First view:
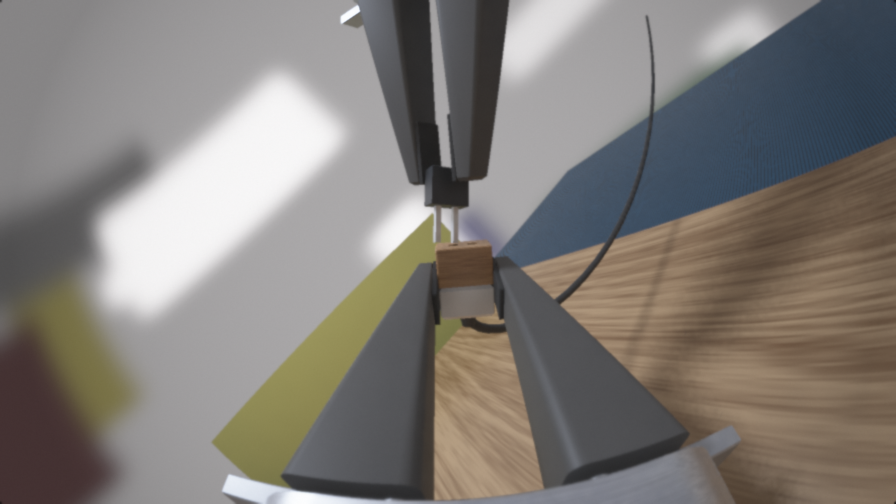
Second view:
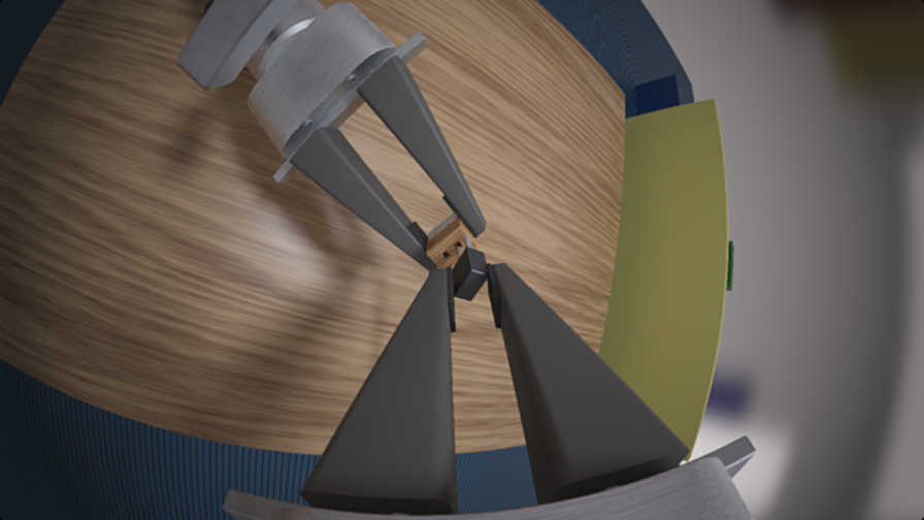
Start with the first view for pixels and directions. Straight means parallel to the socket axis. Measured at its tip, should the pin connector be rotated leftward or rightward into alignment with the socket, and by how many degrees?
Rightward, 5°

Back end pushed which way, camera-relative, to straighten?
Toward the camera.

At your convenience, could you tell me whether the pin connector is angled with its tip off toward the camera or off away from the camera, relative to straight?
Toward

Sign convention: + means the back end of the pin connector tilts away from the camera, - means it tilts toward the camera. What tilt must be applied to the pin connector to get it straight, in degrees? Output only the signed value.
-14

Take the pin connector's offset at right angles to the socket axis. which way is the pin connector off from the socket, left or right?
left

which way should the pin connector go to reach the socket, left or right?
right
